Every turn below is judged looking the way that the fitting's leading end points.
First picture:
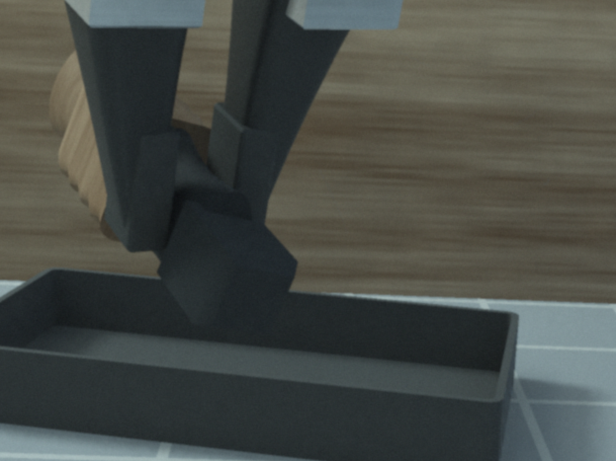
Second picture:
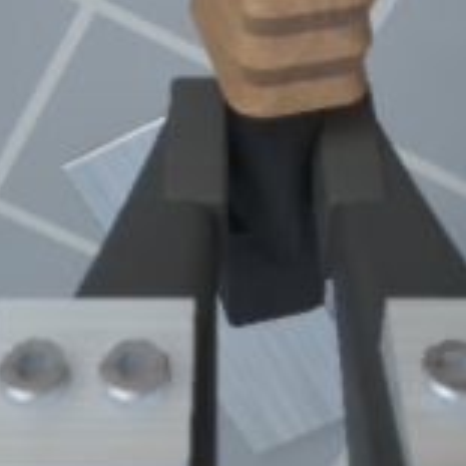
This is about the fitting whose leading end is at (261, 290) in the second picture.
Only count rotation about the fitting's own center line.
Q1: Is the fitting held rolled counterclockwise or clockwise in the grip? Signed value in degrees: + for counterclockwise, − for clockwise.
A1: 15
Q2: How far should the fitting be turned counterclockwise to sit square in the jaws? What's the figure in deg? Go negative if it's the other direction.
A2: -15
